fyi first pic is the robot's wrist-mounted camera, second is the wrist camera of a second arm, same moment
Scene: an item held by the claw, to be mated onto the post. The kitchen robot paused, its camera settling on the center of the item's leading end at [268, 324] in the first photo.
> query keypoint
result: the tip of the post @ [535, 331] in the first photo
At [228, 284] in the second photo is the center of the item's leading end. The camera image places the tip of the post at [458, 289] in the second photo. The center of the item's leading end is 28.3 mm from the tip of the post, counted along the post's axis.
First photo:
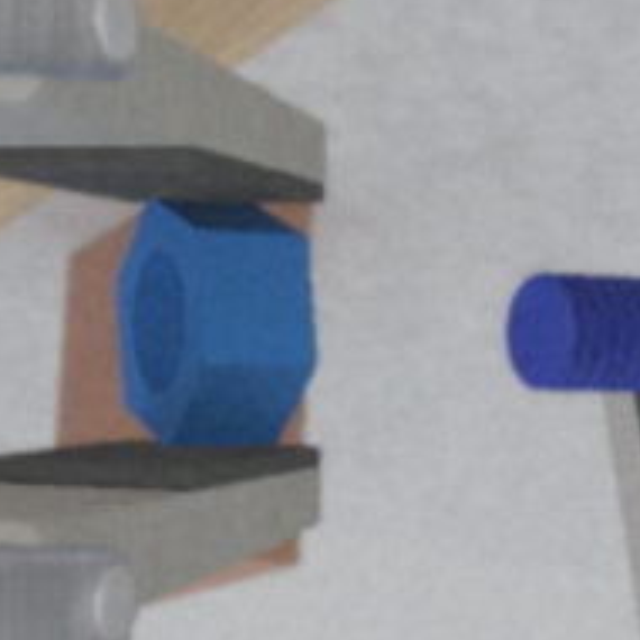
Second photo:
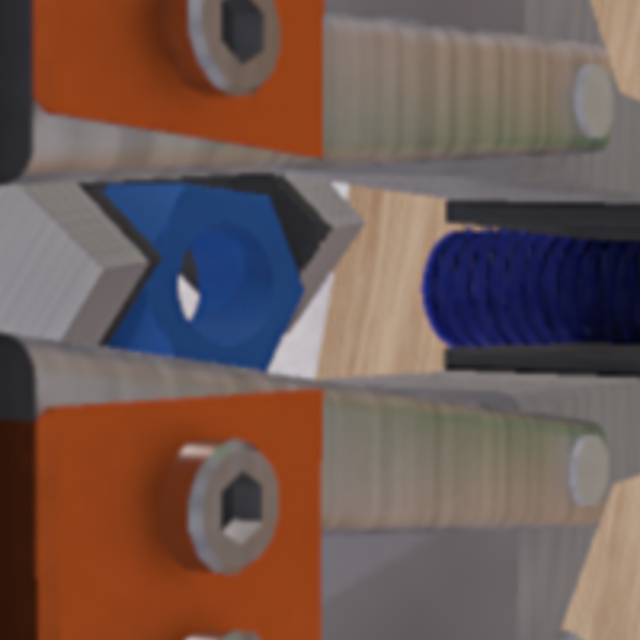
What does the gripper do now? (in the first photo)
It's lined up and straight, so guide it straight on.
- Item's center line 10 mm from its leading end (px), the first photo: [160, 321]
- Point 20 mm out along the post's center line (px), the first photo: [352, 326]
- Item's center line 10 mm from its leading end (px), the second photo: [153, 282]
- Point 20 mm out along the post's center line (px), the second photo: [293, 285]
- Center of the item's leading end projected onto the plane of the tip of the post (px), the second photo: [458, 289]
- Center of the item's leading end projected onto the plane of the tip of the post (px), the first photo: [535, 331]
